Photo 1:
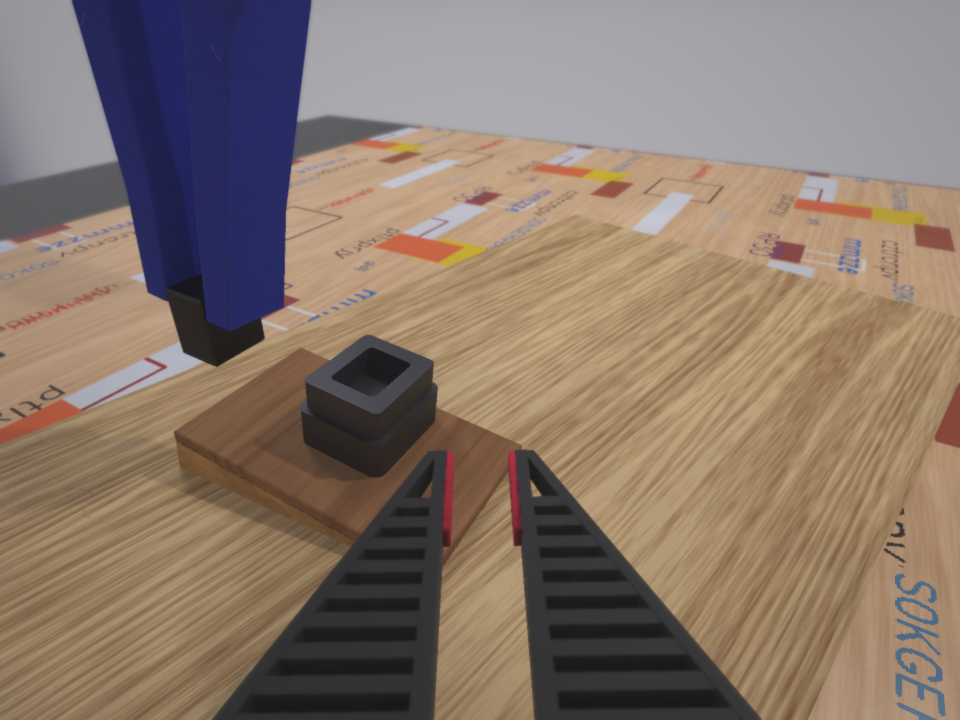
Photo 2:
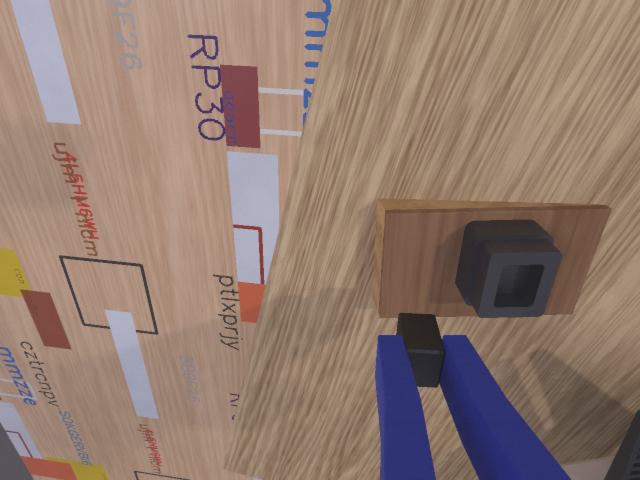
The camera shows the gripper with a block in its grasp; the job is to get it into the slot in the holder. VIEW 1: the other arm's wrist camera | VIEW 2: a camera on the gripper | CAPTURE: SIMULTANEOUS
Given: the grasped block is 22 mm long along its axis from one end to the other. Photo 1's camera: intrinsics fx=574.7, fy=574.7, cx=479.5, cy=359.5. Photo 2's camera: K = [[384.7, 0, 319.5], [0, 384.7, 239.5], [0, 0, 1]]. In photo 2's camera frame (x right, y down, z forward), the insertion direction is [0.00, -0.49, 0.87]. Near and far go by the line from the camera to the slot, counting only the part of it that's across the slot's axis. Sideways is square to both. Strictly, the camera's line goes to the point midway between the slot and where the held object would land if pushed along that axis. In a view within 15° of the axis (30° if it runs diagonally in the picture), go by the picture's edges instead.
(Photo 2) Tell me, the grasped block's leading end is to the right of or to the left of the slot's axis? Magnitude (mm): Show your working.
Leading end at (414, 329), slot at (518, 286)
Gap along the axis ≈ 2.8 mm
Pushed straight in, it lands at (412, 325)
Its miss has a component of 111.9 px to the left
Scale that way ≈ 2.5 px/mm
Offset = 111.9 / 2.5 = 44.8 mm
=> 44.8 mm left
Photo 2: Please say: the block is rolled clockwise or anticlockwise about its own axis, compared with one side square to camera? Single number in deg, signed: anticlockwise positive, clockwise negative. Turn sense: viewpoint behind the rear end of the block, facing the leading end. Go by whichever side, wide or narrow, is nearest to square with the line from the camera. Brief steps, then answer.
Across its leading end, its midline runs from (398, 329) to (429, 330)
Square to the camera, that would run from (398, 332) to (429, 327)
So it's rolled about 15° clockwise
=> -15
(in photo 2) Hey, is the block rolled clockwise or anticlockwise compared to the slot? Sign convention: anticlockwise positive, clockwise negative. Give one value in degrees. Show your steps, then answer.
Across its leading end, its midline runs from (398, 329) to (429, 330)
Matched to the slot, that would run from (398, 329) to (430, 330)
So it's rolled about 1° clockwise
=> -1
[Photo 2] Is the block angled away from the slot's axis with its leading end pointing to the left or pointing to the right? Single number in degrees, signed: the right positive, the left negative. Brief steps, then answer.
Leading end at (414, 329)
20 mm back along its center line: (421, 366)
If it were straight, that would be at (425, 366)
The difference has a component of 3.6 px to the left
At about 2.65 px/mm, that's 3.6 / 2.65 = 1.4 mm
Its rear end leans asin(1.4 / 20) = 4° that way, so its leading end points to the right
=> +4
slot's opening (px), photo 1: (371, 370)
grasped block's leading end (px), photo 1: (225, 347)
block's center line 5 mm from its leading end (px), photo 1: (222, 333)
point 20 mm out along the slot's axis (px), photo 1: (372, 316)
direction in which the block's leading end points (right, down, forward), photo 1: [-0.04, 0.83, 0.55]
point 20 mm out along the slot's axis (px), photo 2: (543, 319)
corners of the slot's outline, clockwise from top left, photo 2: (503, 265), (545, 264), (532, 306), (492, 307)
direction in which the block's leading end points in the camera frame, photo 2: [0.08, -0.48, 0.87]
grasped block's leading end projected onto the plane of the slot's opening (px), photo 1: (226, 354)
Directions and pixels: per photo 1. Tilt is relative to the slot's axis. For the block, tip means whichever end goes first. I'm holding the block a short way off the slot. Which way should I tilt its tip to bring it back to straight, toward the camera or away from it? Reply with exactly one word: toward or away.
away
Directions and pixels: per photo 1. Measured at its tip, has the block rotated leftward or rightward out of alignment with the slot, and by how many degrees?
Rightward, 3°
